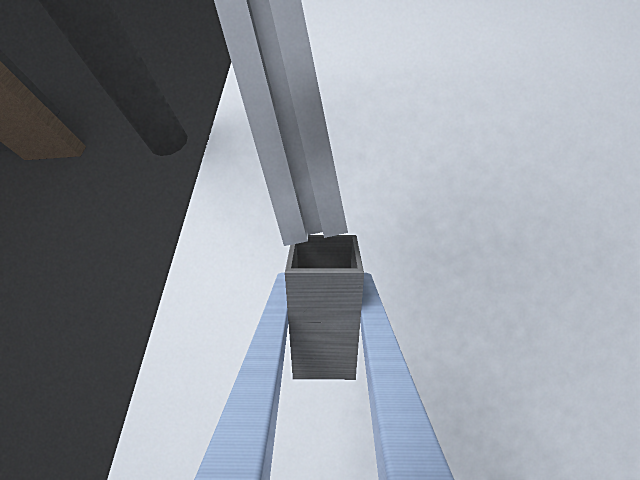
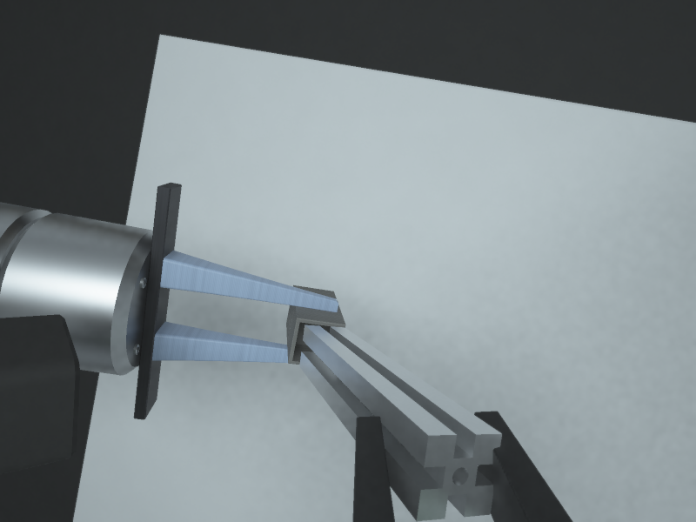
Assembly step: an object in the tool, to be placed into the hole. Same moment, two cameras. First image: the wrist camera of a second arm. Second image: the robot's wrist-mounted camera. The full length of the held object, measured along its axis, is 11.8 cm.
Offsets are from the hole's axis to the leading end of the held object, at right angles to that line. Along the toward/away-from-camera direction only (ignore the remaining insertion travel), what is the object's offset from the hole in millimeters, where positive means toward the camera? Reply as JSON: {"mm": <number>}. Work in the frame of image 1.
{"mm": -2}
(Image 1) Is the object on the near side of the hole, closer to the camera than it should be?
No
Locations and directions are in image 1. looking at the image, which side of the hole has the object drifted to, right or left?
left
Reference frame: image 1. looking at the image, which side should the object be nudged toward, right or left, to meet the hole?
right
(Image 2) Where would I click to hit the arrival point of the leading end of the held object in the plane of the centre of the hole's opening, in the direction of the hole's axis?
[320, 339]
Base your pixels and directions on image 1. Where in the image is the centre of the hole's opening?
[324, 251]
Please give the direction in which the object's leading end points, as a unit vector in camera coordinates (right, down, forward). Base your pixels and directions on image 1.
[0.22, 0.92, 0.34]
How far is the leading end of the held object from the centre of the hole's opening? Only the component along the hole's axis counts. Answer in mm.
8 mm
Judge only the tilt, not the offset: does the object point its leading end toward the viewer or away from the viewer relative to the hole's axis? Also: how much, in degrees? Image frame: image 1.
toward, 8.6°
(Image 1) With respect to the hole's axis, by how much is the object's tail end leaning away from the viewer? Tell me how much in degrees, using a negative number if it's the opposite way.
8.6
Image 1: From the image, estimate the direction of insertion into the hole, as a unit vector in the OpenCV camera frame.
[0.01, 0.88, 0.48]
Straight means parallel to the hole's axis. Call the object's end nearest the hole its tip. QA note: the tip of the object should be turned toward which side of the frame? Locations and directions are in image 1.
Left
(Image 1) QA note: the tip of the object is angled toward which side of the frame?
Right
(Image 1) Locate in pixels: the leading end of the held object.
[316, 229]
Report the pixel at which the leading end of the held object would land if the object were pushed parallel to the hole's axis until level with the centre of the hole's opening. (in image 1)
[316, 249]
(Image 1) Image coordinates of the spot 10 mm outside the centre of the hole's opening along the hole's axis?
[324, 225]
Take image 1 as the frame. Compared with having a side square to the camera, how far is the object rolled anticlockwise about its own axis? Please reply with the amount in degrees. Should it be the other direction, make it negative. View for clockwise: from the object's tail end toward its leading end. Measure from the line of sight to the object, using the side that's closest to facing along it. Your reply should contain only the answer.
-4.9
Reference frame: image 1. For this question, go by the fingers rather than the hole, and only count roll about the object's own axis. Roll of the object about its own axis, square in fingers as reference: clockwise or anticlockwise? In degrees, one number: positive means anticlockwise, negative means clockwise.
-10.3
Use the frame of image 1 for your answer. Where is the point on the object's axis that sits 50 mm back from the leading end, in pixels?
[276, 62]
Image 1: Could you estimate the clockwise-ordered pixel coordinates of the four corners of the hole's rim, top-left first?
[296, 236], [352, 236], [357, 268], [290, 268]
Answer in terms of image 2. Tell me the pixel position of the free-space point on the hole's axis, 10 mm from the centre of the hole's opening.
[318, 353]
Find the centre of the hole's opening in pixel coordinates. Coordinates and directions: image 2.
[316, 344]
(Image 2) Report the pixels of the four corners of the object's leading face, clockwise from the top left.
[304, 324], [344, 327], [339, 368], [299, 366]
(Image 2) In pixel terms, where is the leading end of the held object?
[322, 346]
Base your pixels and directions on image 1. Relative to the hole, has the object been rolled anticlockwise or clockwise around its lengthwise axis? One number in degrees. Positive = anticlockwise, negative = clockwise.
1.7
